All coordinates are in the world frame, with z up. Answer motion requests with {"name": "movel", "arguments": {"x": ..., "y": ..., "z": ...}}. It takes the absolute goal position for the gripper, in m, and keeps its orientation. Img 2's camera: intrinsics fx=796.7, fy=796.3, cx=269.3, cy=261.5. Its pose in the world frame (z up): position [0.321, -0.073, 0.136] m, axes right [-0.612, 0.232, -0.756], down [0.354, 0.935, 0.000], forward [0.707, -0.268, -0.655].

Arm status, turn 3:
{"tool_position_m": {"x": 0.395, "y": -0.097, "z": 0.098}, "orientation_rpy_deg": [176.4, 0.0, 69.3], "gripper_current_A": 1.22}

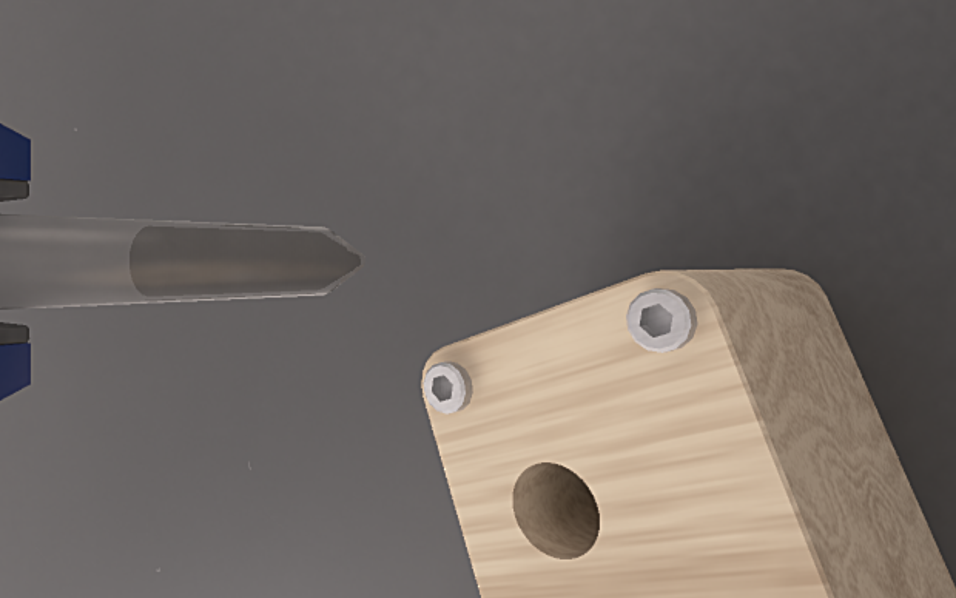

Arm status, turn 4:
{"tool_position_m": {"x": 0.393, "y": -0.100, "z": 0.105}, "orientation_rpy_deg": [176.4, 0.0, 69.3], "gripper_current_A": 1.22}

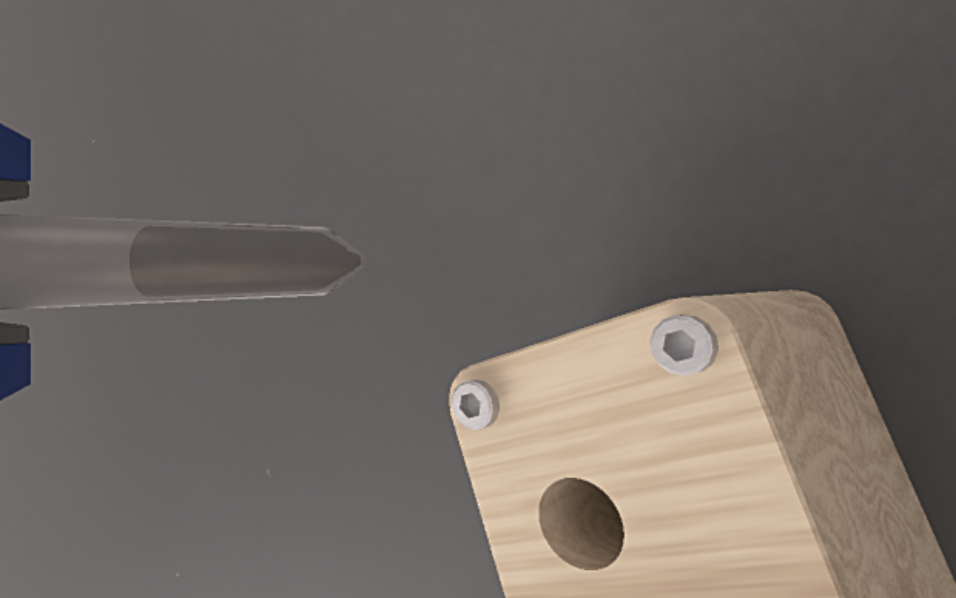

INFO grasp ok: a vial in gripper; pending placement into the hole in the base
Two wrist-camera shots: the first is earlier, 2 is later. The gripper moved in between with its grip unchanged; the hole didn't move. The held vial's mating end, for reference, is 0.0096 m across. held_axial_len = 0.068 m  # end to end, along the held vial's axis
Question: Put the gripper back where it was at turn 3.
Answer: {"name": "movel", "arguments": {"x": 0.395, "y": -0.097, "z": 0.098}}
